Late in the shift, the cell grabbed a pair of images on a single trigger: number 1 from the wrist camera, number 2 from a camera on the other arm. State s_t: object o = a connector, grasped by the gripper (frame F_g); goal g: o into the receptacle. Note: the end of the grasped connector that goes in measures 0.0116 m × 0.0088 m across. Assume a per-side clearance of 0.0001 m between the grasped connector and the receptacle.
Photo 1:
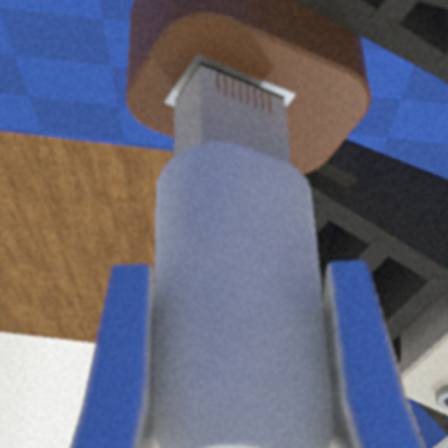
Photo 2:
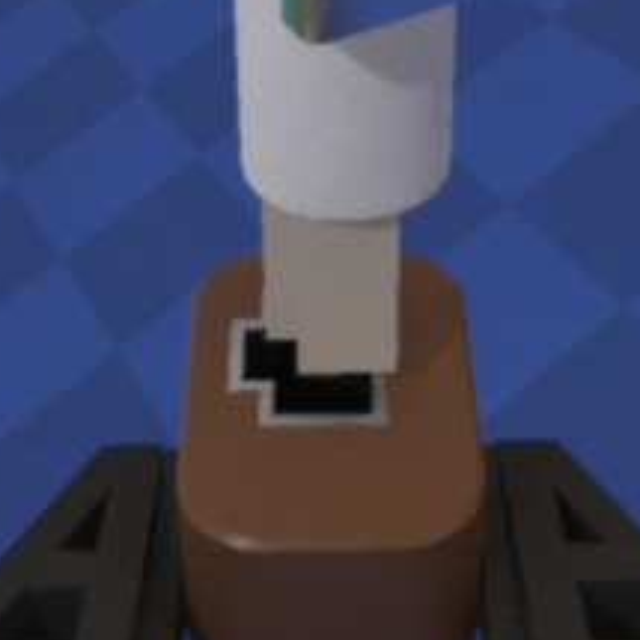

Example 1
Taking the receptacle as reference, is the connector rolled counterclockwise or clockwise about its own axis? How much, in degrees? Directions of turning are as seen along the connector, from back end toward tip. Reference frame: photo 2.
0.0°
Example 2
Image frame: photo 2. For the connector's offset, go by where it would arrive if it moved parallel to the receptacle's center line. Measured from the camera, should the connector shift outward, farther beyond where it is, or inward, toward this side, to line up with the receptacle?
Inward
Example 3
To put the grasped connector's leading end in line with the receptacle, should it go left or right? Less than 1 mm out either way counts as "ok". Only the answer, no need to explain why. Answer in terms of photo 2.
Left
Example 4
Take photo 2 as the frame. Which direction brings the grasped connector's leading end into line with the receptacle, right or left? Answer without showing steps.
Left
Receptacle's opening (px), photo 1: (230, 98)
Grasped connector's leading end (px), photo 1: (229, 99)
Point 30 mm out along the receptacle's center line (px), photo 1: (237, 286)
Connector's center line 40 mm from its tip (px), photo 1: (241, 373)
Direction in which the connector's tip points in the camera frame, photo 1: [-0.03, -0.73, 0.68]
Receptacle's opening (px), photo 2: (322, 353)
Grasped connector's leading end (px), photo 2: (345, 316)
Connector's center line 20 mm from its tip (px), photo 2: (344, 80)
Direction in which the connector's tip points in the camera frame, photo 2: [0.01, 0.87, 0.49]
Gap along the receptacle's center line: 2.5 mm
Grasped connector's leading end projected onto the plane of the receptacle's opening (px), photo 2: (345, 342)
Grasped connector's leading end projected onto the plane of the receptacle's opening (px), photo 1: (229, 86)
